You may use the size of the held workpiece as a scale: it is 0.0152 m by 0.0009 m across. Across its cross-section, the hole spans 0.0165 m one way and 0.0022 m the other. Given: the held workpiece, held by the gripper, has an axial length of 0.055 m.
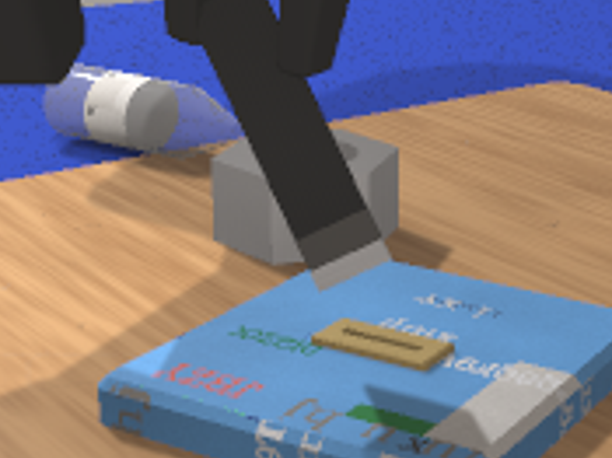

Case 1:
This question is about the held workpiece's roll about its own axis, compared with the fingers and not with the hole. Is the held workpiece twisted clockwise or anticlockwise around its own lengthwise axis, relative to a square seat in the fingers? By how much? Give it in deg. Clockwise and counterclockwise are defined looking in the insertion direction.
13 degrees anticlockwise
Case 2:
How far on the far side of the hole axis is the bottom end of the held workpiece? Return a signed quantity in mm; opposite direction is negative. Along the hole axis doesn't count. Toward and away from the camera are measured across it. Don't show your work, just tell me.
-6
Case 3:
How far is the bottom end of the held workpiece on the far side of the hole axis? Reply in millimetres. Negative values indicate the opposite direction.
-6
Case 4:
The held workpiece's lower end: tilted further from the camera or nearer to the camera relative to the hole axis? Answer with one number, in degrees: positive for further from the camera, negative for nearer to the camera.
-18
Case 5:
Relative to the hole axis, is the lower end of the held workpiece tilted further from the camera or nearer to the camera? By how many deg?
18 degrees nearer
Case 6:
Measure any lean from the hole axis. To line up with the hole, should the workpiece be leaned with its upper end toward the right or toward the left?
Its upper end should be leaned toward the right.
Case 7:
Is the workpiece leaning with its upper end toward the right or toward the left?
Its upper end is leaning toward the left.
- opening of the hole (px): (382, 338)
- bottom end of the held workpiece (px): (355, 275)
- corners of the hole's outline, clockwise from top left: (341, 331), (348, 327), (423, 345), (417, 350)
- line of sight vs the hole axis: 66 degrees
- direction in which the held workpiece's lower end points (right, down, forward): [0.43, 0.90, 0.01]
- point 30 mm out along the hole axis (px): (382, 183)
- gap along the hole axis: 15 mm
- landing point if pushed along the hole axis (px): (355, 353)
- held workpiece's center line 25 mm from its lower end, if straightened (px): (355, 139)
